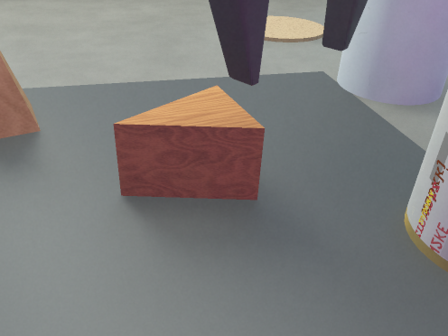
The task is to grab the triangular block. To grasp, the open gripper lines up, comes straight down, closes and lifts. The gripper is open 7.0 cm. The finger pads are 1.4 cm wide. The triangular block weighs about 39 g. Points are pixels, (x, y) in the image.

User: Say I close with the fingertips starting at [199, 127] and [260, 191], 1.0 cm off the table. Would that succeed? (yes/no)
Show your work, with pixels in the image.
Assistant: Way in: clear.
The fingers overlap it by 3.0 cm from their tips.
Width at the pads: 5.2 cm
Once gripped, the pads press on it head-on.
Weight: about 39 g
Center of mass: [199, 146], 1.8 cm horizontally from the middle of where it's gripped
The pads can hold that.
Answer: yes
